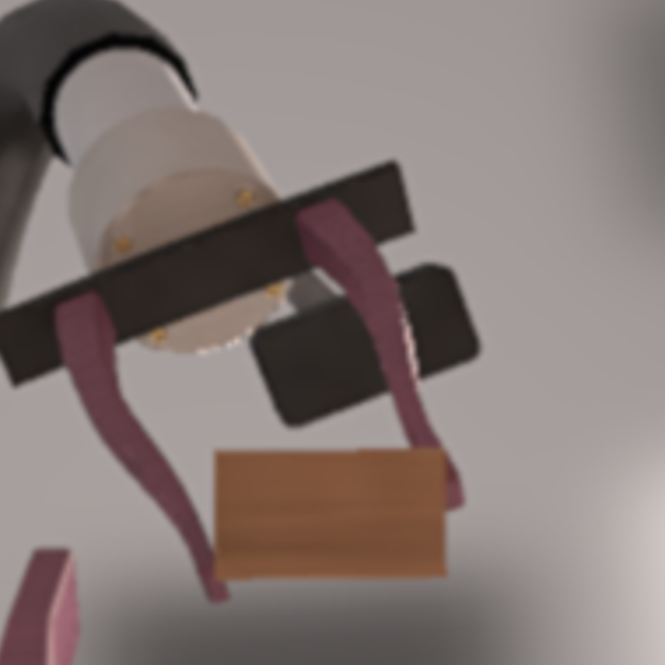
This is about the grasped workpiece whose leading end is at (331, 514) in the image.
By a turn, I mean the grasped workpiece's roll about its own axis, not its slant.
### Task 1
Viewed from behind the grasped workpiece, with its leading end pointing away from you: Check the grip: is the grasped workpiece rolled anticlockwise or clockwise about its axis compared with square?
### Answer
anticlockwise
